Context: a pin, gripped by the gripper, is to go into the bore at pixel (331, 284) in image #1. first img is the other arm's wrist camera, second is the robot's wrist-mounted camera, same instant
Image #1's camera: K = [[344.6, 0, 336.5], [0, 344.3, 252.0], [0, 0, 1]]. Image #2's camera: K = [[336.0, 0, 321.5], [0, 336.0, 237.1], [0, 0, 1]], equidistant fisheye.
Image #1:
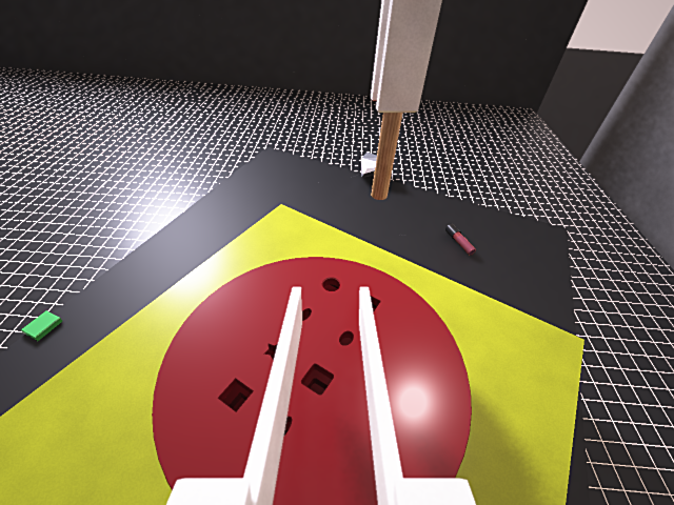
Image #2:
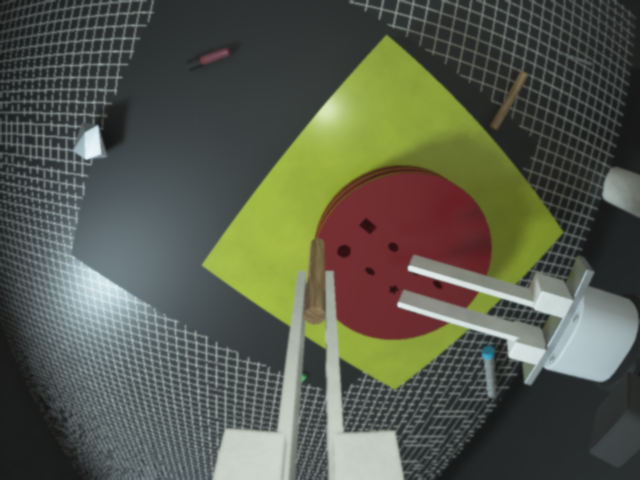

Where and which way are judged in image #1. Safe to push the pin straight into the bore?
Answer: No. Shift the pin 20.7 mm left and 24.5 mm to the near side. Then guide it straight in.
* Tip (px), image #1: (379, 195)
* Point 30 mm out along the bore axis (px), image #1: (333, 246)
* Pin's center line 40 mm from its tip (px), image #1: (391, 122)
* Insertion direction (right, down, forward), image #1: [-0.05, 0.72, 0.69]
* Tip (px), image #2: (317, 245)
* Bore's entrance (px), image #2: (344, 251)
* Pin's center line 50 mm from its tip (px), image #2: (315, 289)
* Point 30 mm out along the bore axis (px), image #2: (346, 270)
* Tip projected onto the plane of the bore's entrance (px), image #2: (318, 218)
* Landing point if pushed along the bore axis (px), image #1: (368, 259)
